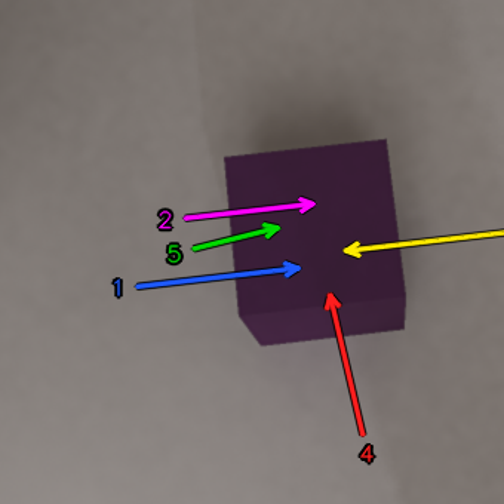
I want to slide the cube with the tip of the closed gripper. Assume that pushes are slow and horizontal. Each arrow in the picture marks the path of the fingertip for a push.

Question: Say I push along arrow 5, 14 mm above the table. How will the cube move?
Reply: It slides, and turns clockwise by about 25° (seen from above).
